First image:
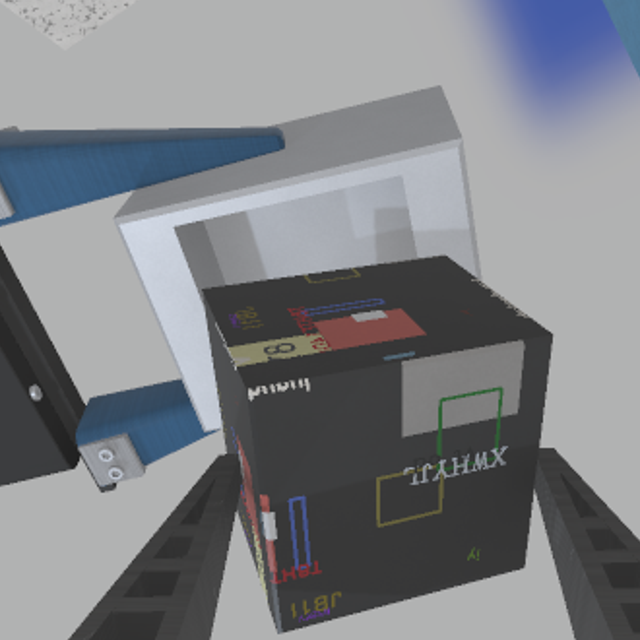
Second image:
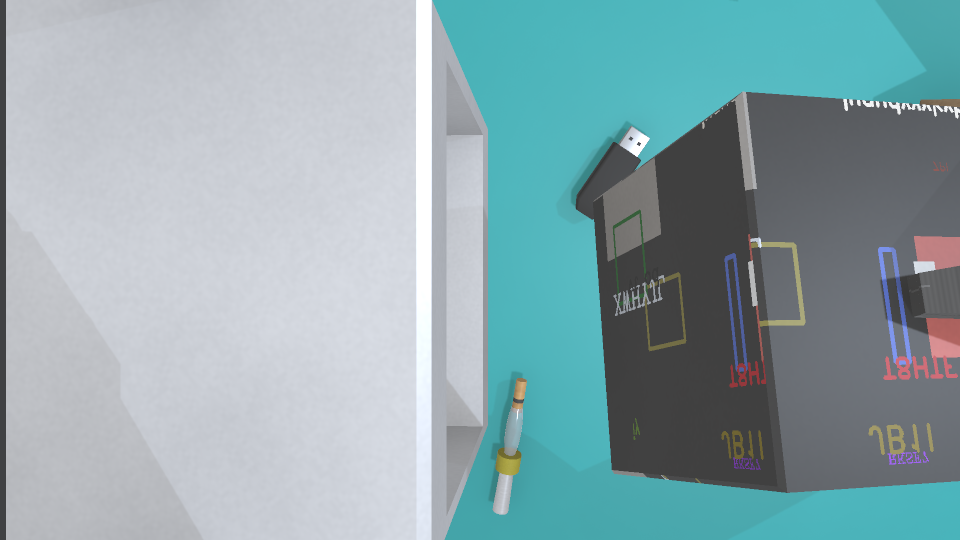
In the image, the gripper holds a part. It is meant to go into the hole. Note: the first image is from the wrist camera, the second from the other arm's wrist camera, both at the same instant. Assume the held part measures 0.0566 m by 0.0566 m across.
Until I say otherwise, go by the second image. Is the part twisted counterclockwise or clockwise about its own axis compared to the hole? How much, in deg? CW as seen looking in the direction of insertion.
clockwise, 12°
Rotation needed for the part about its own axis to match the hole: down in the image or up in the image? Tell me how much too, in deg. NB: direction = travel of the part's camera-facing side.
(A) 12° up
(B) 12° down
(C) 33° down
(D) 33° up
B
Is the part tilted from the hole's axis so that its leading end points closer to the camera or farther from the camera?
closer
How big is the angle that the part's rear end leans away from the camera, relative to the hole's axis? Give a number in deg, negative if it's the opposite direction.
19
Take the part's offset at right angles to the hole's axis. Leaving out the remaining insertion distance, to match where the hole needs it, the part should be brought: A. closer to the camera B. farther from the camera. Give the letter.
A
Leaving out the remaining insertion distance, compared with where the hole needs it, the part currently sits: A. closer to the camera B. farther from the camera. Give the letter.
B
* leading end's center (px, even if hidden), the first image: (333, 382)
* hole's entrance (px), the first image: (315, 308)
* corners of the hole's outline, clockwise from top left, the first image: (173, 226), (402, 175), (440, 379), (245, 416)
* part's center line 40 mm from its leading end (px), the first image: (391, 468)
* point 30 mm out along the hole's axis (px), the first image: (309, 361)
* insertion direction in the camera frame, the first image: [0.00, -0.60, 0.80]
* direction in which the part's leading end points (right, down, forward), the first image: [-0.33, -0.51, 0.79]
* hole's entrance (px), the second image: (468, 283)
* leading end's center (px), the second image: (664, 312)
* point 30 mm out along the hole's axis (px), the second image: (648, 283)
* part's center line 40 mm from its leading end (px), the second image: (861, 311)
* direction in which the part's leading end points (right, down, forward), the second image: [-0.97, -0.01, -0.25]
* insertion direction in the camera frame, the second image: [-1.00, 0.00, 0.09]
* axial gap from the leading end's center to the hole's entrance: 33 mm
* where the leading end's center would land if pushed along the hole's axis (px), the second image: (471, 311)
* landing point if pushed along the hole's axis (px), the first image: (337, 320)
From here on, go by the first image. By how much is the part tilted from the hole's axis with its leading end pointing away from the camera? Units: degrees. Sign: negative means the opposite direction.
6
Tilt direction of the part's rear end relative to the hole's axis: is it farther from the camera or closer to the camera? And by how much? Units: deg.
closer, 6°
